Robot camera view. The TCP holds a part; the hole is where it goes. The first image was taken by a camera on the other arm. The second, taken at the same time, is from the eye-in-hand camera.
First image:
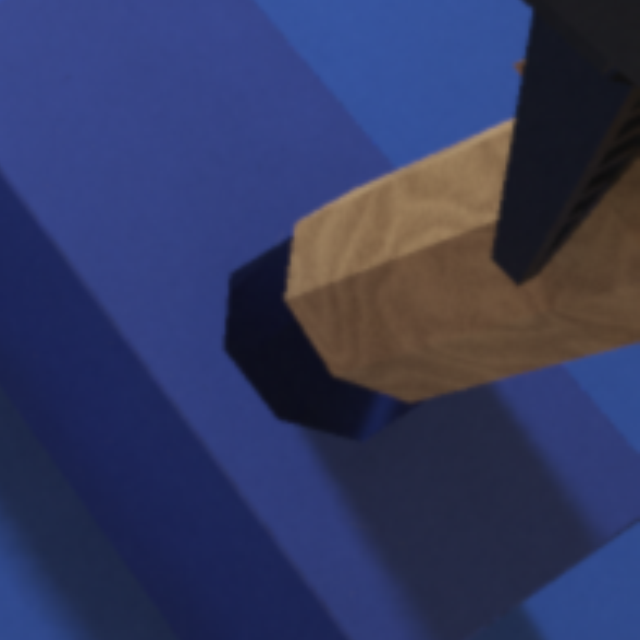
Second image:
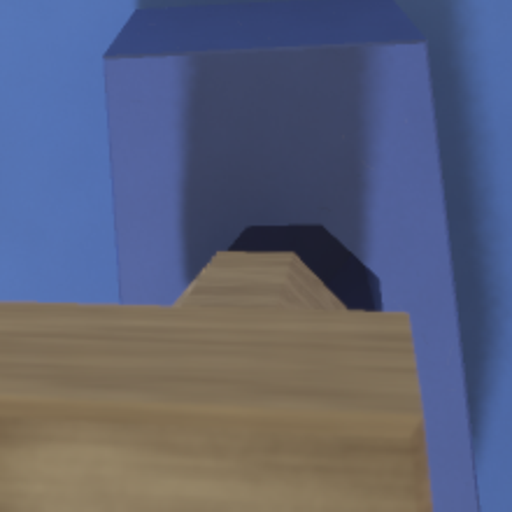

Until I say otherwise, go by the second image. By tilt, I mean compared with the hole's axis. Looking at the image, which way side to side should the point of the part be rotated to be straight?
Left
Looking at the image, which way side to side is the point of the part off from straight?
Right
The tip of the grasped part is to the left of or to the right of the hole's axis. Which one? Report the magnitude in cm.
Left, 0.5 cm
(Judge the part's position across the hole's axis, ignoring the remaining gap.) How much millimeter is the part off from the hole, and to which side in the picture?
5 mm to the left
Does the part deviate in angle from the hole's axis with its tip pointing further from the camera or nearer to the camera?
Further
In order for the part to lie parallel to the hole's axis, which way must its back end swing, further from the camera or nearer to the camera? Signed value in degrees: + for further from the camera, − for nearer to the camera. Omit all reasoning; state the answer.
10
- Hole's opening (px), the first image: [325, 336]
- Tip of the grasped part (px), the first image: [382, 293]
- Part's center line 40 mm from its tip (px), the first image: [585, 221]
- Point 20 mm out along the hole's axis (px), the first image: [386, 289]
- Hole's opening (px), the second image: [292, 321]
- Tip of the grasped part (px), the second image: [261, 356]
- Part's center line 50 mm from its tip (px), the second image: [216, 495]
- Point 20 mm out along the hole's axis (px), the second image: [297, 386]
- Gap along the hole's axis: 1.1 cm
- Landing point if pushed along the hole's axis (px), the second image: [261, 323]
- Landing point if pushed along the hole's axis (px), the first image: [349, 318]
